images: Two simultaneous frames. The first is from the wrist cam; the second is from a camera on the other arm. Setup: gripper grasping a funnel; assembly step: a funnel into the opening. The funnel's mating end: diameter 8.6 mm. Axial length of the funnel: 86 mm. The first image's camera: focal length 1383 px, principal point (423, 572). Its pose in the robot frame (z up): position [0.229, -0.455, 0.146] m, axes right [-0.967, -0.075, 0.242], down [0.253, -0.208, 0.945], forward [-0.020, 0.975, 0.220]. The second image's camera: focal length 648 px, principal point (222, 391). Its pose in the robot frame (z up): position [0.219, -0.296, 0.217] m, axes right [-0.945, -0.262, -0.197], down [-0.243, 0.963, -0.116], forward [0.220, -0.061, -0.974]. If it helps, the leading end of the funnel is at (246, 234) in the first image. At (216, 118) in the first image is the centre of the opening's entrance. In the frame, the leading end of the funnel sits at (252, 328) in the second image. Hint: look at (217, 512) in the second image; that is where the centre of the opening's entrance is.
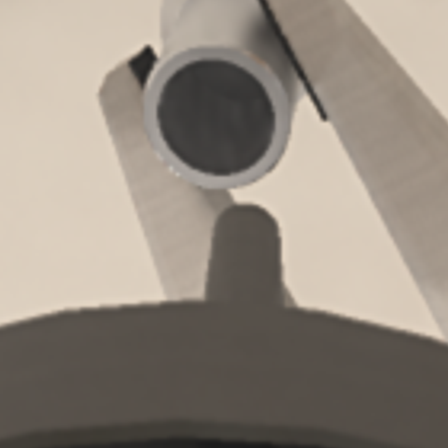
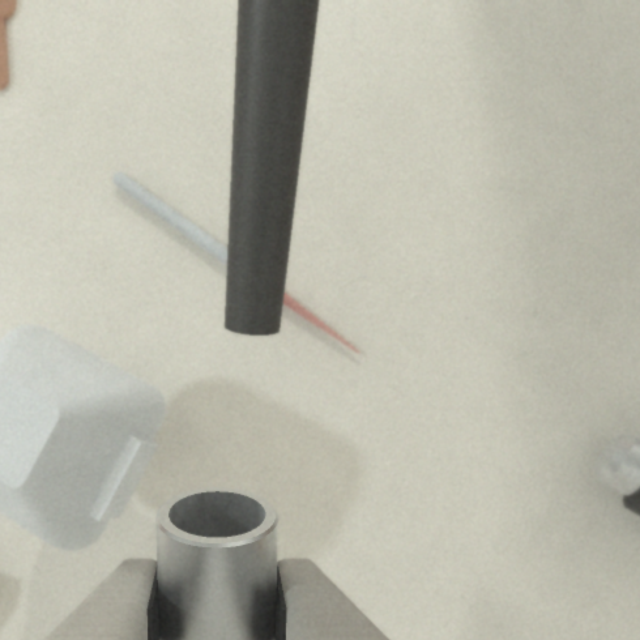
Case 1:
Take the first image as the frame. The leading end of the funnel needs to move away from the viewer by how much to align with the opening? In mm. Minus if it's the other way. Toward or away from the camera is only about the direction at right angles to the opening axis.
0.0

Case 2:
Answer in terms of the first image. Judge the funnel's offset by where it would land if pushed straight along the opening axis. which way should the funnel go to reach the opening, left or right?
left

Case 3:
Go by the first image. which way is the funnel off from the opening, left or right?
right
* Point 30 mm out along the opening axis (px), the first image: (181, 223)
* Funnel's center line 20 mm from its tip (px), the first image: (243, 330)
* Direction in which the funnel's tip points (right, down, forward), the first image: [-0.08, -0.62, 0.78]
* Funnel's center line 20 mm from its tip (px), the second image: (266, 154)
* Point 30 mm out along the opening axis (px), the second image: (216, 302)
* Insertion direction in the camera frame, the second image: [0.00, 0.95, 0.30]
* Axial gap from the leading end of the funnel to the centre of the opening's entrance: 27.6 mm
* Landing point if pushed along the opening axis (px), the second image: (249, 529)
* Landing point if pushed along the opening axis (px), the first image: (269, 137)
